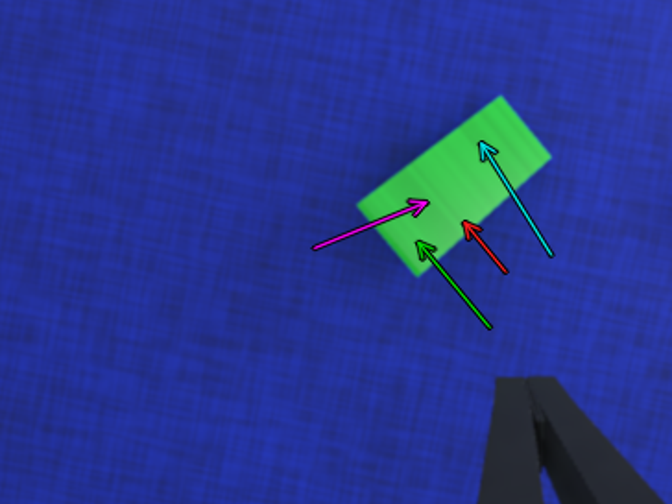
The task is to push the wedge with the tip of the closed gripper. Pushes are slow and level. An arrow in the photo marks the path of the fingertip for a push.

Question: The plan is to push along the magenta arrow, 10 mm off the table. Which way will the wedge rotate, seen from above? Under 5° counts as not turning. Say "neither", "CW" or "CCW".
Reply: neither
